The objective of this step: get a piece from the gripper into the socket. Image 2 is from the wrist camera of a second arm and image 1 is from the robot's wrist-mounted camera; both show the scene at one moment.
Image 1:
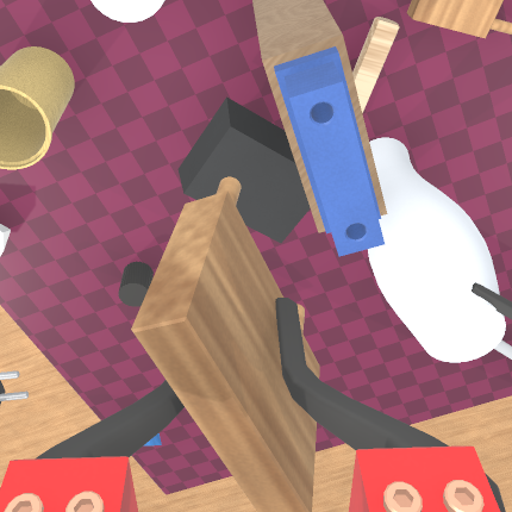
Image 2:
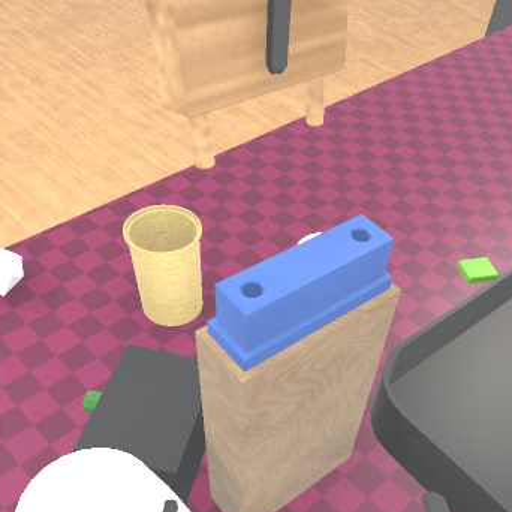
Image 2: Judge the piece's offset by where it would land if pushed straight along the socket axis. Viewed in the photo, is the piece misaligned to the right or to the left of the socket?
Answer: Left
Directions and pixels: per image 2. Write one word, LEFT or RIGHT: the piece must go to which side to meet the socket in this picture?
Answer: RIGHT
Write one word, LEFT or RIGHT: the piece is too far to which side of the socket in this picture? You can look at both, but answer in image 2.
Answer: LEFT
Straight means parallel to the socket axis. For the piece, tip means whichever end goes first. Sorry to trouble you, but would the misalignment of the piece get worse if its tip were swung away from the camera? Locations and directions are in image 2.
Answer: No
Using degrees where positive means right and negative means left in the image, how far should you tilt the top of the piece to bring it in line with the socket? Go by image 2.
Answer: 5°
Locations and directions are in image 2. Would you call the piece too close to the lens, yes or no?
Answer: No
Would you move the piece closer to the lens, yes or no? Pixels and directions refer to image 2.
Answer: Yes
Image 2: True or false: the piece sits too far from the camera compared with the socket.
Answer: True
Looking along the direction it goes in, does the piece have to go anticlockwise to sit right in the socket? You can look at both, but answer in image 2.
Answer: No
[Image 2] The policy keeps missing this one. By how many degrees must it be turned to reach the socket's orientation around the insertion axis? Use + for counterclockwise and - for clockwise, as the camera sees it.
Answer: -6°
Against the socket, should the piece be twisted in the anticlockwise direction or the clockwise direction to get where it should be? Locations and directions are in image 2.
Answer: clockwise
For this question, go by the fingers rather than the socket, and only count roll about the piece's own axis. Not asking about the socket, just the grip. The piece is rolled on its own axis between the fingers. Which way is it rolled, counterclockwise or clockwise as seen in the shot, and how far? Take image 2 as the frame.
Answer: Counterclockwise, 24°
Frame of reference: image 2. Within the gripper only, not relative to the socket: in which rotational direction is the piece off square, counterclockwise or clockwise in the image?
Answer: Counterclockwise
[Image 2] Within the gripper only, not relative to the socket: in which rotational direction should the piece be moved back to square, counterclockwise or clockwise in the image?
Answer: Clockwise
